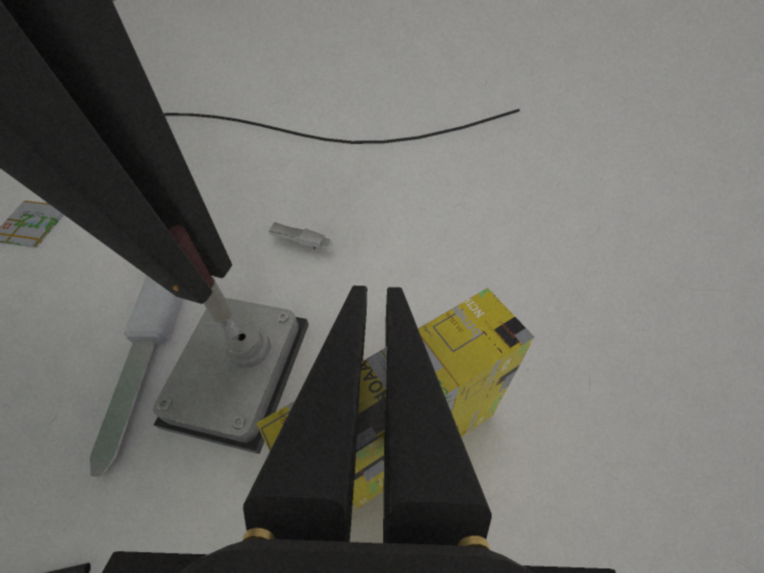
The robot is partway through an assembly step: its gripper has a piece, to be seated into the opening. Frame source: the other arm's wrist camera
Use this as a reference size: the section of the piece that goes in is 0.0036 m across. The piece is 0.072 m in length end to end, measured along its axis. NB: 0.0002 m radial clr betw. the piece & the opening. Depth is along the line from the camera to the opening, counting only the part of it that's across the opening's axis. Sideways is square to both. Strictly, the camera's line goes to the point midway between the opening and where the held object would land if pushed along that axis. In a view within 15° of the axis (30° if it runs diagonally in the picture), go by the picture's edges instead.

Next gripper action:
Swing the piece's upper end 3° to the left and 4° away from the viewer, pivoting on its leading end. Move the piece 2.5 mm to the right and 1.0 mm away from the viewer. Then push it straight in.
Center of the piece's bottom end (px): (234, 337)
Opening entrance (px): (241, 337)
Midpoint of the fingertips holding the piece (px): (206, 282)
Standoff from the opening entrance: 4.4 mm
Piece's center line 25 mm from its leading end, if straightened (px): (214, 308)
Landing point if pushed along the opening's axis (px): (238, 341)
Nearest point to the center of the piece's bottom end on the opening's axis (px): (238, 332)
